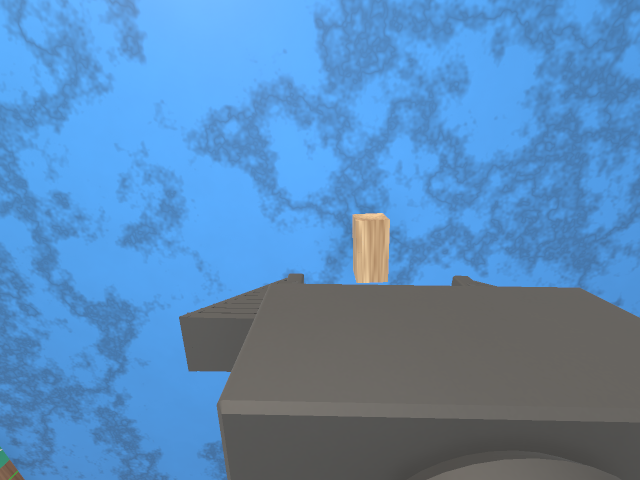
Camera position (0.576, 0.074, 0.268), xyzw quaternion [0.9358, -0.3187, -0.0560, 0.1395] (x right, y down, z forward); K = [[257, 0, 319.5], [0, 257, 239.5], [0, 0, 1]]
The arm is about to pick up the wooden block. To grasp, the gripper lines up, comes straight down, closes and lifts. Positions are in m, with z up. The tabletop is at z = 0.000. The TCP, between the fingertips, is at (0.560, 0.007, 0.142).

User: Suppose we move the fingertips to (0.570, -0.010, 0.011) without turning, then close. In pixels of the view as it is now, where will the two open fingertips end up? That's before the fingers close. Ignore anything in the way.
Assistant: (331, 231) and (408, 232)

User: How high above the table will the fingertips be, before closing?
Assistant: 0.011 m

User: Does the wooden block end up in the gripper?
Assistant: Yes

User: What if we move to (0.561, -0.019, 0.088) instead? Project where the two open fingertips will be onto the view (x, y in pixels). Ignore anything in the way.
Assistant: (331, 273) and (435, 274)

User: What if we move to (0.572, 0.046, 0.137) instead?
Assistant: (275, 208) and (429, 210)

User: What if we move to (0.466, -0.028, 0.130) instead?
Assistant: (230, 385) and (345, 387)

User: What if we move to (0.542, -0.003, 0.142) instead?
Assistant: (289, 310) and (430, 312)
